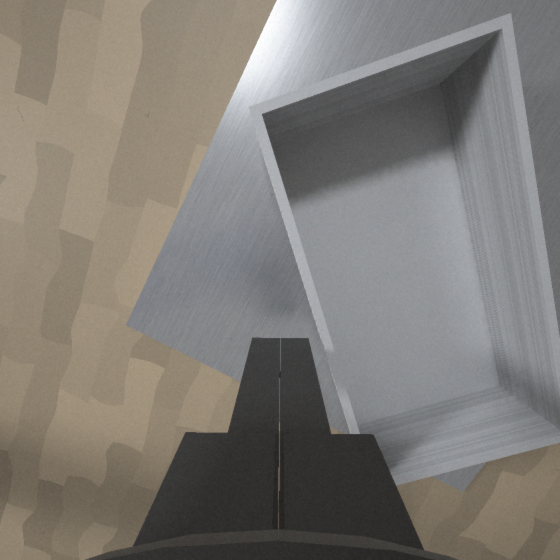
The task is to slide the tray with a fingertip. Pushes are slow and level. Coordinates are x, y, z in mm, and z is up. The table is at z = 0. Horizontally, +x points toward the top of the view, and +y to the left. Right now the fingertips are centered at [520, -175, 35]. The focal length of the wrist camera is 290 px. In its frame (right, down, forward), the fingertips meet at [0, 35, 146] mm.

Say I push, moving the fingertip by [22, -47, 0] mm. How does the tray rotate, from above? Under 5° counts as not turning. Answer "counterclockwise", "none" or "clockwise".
none

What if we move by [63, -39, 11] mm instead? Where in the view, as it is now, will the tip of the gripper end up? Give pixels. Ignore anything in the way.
[370, 220]

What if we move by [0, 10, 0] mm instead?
[261, 348]

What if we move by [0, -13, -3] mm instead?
[306, 346]

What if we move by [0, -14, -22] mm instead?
[304, 332]

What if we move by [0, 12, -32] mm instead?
[260, 326]
